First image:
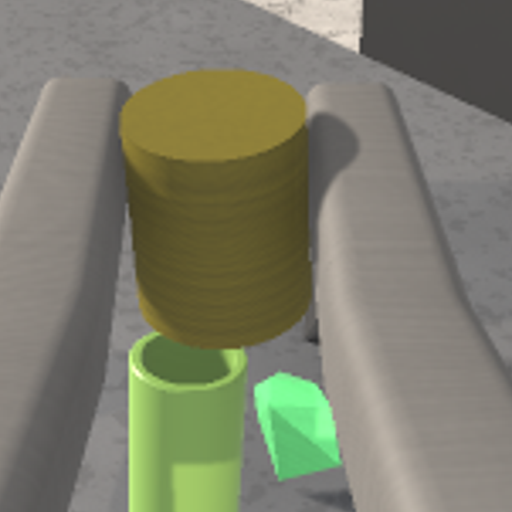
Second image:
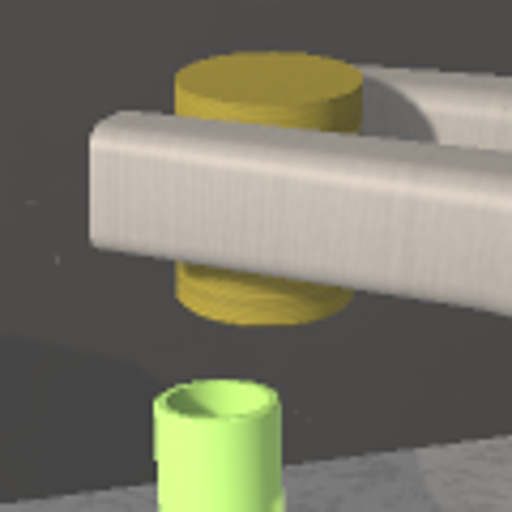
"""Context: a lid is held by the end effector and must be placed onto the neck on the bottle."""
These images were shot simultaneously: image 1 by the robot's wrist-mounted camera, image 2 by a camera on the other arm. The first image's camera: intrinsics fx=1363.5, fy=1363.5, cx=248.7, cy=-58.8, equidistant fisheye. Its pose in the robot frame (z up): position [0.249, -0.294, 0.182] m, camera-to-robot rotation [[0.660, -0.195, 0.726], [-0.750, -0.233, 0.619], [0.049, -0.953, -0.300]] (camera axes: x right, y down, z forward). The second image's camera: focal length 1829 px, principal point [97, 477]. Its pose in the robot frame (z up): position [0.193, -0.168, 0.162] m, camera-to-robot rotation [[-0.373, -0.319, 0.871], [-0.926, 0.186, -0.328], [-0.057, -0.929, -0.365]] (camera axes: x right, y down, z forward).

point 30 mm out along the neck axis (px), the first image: [200, 40]
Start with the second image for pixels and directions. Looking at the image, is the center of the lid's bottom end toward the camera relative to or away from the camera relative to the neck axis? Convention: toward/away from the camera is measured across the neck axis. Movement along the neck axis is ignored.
away
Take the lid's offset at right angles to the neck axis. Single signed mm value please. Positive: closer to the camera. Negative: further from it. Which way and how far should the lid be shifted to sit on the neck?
1
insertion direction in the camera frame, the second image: [0.06, 0.93, 0.37]
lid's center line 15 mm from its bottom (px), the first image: [215, 143]
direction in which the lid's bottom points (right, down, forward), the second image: [0.02, 0.88, 0.47]
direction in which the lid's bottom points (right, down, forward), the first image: [0.04, 0.92, 0.38]
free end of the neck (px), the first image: [188, 357]
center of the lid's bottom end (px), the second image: [264, 293]
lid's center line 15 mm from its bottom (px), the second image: [268, 112]
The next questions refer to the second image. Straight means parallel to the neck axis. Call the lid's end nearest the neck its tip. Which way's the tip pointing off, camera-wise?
Away from the camera.
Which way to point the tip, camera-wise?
Toward the camera.
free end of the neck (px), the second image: [217, 399]
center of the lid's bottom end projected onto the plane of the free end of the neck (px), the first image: [221, 379]
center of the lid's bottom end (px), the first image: [225, 297]
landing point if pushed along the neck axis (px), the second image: [266, 392]
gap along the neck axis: 0.8 cm
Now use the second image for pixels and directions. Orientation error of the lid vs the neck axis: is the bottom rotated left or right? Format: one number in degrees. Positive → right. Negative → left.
-2
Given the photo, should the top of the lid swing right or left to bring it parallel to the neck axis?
left
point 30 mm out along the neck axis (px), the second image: [203, 26]
